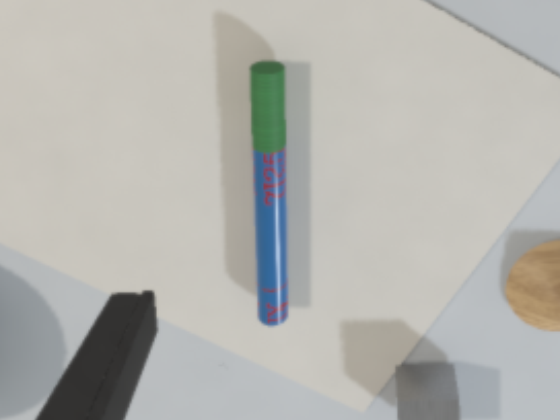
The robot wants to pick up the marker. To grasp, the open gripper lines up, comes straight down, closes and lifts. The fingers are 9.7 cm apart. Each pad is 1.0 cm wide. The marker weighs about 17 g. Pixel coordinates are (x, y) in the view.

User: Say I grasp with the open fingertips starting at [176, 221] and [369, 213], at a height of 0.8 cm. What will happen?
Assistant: It's held firmly, and lifts cleanly.
